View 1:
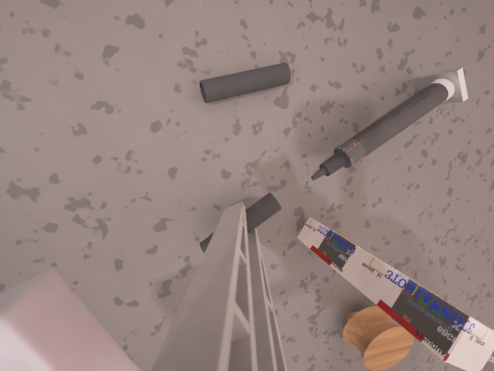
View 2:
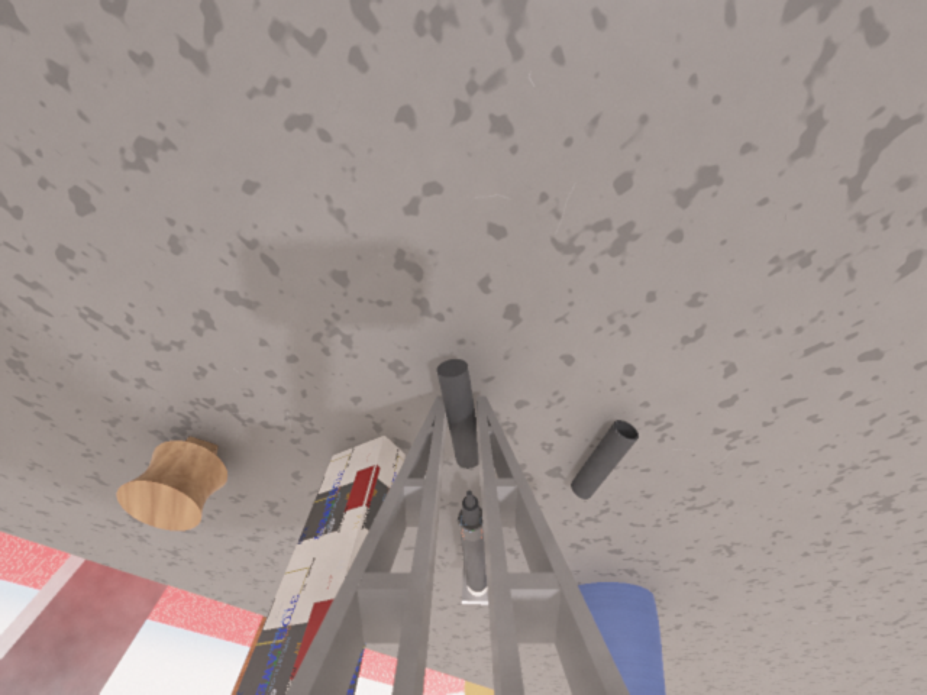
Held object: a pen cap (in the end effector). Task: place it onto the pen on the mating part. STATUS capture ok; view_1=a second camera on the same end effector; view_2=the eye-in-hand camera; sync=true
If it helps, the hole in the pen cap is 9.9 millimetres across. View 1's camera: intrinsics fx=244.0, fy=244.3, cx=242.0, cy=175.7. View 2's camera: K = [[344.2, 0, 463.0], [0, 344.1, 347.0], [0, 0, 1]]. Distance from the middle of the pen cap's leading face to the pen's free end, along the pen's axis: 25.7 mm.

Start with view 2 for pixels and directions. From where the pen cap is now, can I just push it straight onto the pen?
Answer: Not yet. Tilt the pen cap's back end 4 degrees right and 5 degrees to the near side, pivoting on its leading end. Move the pen cap 1.2 mm left and 1.1 mm to the near side. Then push it straight on.
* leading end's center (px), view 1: (275, 200)
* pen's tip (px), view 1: (312, 178)
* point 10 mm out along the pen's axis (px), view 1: (299, 187)
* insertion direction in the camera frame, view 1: [0.83, -0.54, 0.16]
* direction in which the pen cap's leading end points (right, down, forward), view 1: [0.81, -0.58, 0.06]
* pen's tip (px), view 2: (469, 492)
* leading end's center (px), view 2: (469, 458)
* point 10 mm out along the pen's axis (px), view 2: (468, 481)
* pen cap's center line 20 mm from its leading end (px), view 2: (463, 425)
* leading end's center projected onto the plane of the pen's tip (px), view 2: (471, 490)
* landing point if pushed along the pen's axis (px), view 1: (310, 176)
